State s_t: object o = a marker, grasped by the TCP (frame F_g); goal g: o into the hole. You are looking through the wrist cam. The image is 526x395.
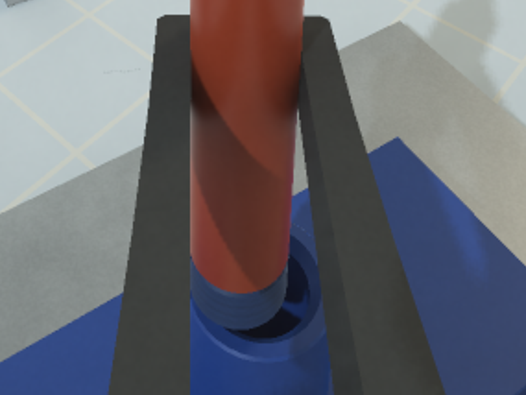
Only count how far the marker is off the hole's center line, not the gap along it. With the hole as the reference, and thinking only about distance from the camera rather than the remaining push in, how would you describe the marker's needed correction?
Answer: Further from the camera
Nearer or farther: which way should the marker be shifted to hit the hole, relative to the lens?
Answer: Farther
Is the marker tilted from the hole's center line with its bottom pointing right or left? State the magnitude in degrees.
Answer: 0.0°
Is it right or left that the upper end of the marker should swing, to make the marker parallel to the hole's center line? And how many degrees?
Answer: 0.0°
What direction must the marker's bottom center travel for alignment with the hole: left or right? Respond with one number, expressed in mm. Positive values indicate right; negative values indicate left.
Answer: 3.6
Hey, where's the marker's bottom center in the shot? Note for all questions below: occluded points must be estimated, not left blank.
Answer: (237, 284)
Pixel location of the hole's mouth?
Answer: (260, 280)
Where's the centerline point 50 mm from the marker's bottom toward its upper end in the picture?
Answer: (245, 26)
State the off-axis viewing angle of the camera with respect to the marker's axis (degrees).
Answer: 34.8°
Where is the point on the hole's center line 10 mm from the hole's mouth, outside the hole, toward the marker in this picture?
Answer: (262, 235)
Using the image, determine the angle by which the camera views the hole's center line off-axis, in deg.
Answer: 35.1°
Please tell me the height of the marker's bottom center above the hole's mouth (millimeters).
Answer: 1.2 mm
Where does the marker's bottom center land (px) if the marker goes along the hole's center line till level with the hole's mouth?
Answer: (237, 289)
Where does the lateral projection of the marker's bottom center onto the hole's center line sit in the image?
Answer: (261, 274)
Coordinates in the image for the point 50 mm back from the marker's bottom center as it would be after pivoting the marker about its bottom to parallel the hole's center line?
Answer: (245, 26)
